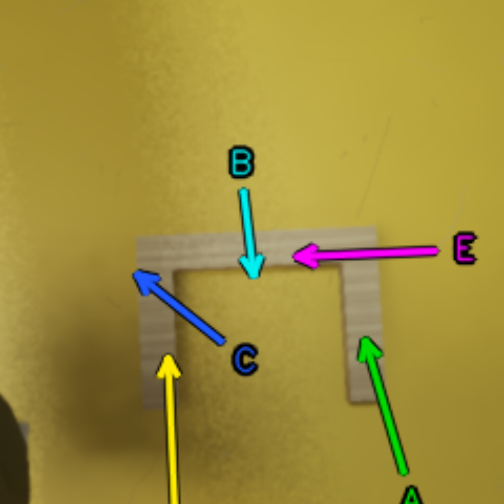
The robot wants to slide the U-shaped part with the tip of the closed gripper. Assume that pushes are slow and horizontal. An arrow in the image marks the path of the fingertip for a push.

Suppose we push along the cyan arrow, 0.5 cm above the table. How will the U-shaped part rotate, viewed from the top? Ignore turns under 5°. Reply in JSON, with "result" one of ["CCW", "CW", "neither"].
{"result": "neither"}
